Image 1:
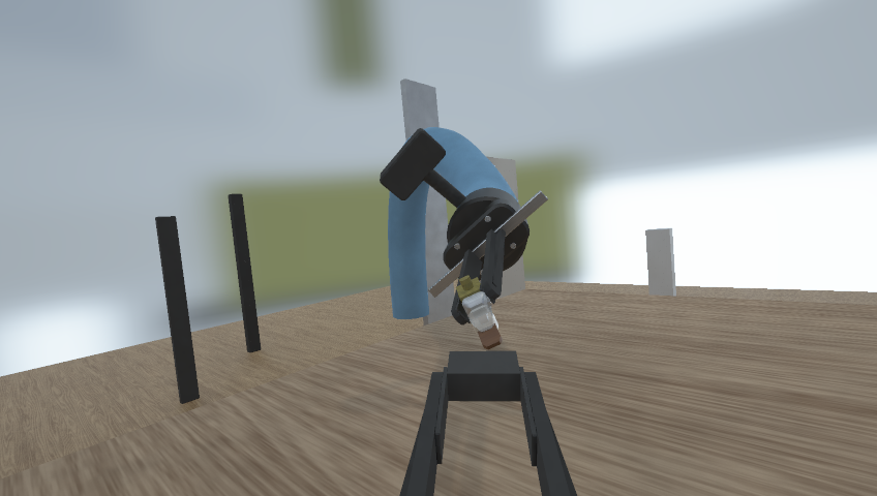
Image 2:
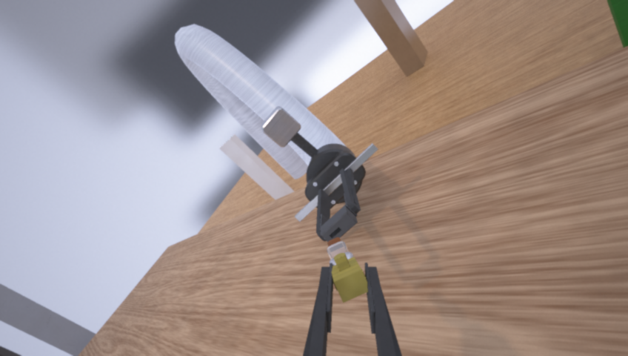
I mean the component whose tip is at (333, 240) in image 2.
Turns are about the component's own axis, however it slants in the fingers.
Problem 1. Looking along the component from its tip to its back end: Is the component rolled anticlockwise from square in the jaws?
no

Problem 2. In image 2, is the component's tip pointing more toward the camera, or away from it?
away

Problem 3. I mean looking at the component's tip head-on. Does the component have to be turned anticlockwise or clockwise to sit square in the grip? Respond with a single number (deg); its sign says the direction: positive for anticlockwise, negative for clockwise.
21

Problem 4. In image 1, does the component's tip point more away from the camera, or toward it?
toward
